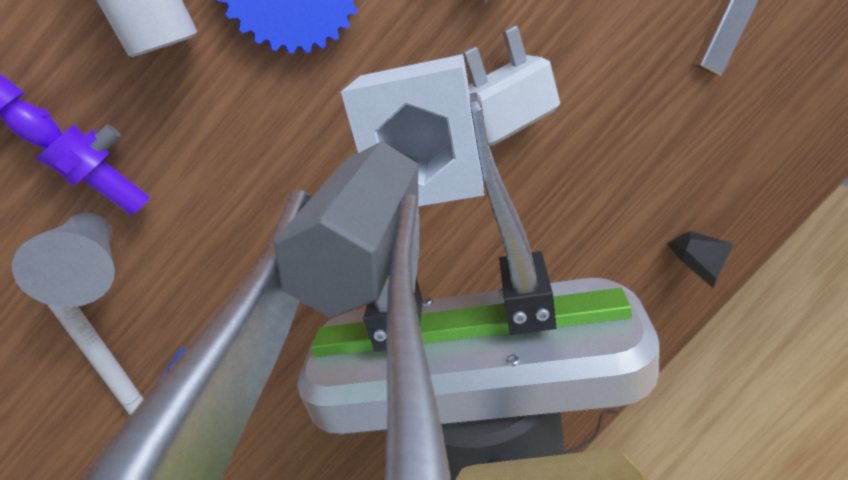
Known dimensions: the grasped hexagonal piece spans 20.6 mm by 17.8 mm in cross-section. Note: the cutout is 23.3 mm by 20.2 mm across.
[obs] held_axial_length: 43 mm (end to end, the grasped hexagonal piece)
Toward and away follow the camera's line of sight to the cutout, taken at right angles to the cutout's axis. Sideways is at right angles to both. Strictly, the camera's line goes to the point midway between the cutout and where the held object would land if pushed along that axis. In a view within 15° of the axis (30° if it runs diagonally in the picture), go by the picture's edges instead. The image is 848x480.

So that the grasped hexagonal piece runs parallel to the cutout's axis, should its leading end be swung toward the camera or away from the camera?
away
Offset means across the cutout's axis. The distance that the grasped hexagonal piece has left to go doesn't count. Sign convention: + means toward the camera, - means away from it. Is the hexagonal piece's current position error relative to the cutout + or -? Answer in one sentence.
The error is -.
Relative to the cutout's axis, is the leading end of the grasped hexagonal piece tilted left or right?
right
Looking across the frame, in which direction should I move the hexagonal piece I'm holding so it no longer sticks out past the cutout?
To the right.
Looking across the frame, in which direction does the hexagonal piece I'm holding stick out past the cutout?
To the left.
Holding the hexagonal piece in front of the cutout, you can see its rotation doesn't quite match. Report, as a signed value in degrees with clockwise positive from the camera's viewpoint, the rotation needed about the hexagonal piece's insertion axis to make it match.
-13 degrees
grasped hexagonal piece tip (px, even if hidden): (383, 180)
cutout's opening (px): (415, 145)
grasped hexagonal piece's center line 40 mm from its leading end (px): (331, 262)
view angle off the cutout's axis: 17°
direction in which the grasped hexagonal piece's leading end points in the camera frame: [0.14, -0.47, 0.87]
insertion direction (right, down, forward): [0.06, -0.46, 0.88]
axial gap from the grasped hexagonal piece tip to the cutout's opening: 22 mm
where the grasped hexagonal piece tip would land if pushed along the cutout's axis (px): (394, 154)
